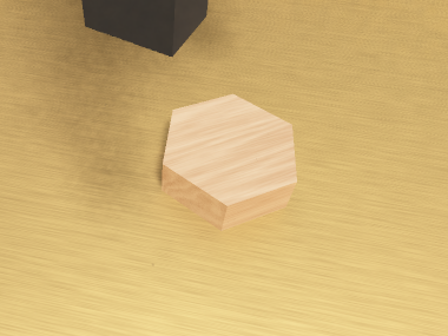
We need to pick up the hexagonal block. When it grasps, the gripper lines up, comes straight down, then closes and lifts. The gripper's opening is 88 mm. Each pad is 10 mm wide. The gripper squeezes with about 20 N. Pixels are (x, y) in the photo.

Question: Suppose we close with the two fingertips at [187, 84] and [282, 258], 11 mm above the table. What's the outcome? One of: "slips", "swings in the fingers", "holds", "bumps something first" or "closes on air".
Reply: holds
